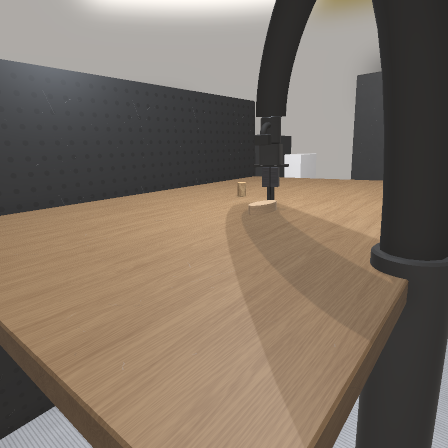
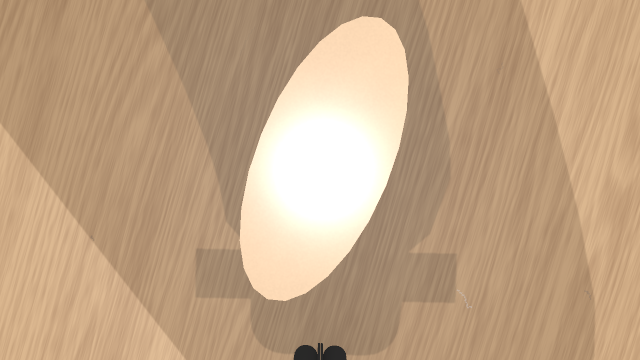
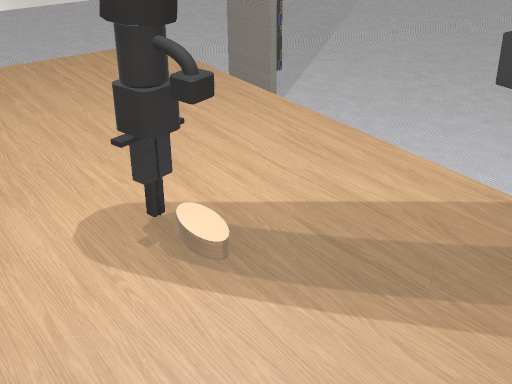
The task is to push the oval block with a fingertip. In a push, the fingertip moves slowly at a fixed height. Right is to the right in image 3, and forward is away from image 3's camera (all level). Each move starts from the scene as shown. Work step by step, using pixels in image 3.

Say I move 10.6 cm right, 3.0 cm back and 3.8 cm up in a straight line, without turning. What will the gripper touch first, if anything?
Path of the gripper's tip: [156, 213] to [254, 193]
Height above the table: 0.6 cm to 4.4 cm
After 2.2 cm, a finger hits the oval block at [180, 210].
Answer: The oval block

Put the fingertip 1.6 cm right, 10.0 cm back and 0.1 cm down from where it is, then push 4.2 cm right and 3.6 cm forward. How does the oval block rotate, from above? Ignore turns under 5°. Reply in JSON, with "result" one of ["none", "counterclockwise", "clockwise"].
Center of mass: [202, 229]
Path: [158, 265] to [206, 244]
Looking along the push, its line passes 1.9 cm right of the center of mass.
Pushing on the right turns it counterclockwise.
Answer: {"result": "counterclockwise"}

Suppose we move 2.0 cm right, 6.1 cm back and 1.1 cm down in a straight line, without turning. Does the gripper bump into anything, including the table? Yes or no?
Path of the gripper's tip: [156, 213] to [168, 252]
Height above the table: 0.6 cm to -0.5 cm
After 3.6 cm, a finger hits the table at [167, 236].
Answer: Yes

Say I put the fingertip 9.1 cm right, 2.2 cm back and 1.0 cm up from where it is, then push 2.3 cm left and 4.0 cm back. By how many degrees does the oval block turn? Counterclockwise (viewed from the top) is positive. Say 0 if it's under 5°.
Center of mass: [202, 229]
Path: [239, 214] to [215, 233]
Looking along the push, its line passes 2.2 cm left of the center of mass.
Pushing on the left turns it clockwise.
Answer: -31

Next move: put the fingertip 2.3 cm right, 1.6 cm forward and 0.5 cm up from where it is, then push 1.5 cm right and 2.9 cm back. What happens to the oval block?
Center of mass: [202, 229]
Path: [178, 202] to [190, 214]
The line of the push goes through the center of mass.
That leaves almost no lever to turn it.
Answer: It slides along with almost no turn.

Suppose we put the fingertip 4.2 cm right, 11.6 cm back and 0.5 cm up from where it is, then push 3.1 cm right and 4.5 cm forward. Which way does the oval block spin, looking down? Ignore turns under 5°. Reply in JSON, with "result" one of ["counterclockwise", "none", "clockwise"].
Center of mass: [202, 229]
Path: [184, 268] to [220, 243]
Looking along the push, its line passes 3.2 cm right of the center of mass.
Pushing on the right turns it counterclockwise.
Answer: {"result": "counterclockwise"}
